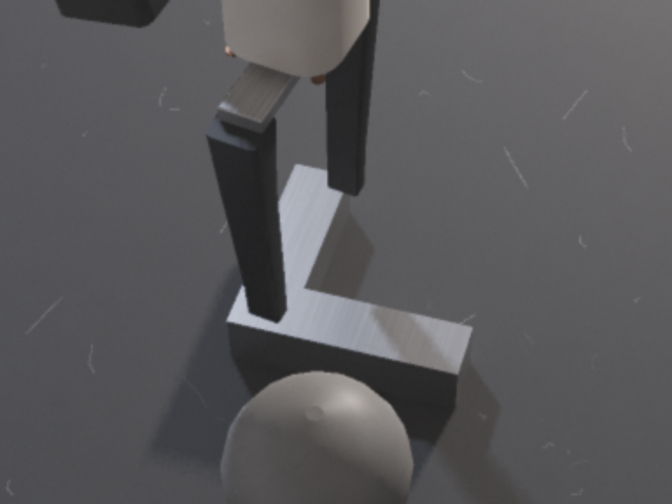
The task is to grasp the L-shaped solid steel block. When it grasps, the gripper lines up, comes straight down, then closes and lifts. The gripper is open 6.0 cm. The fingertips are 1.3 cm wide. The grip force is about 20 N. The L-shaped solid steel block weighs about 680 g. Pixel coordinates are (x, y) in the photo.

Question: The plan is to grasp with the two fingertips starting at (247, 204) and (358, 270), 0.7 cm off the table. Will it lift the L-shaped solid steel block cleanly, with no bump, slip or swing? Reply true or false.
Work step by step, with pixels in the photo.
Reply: Way in: clear.
The fingers overlap it by 1.6 cm from their tips.
Width at the pads: 2.9 cm
Once gripped, the pads press on it about 20° from head-on.
Weight: about 680 g
Center of mass: (329, 300), 3.9 cm horizontally from the middle of where it's gripped
That's more twist than the pads can resist.
Answer: false
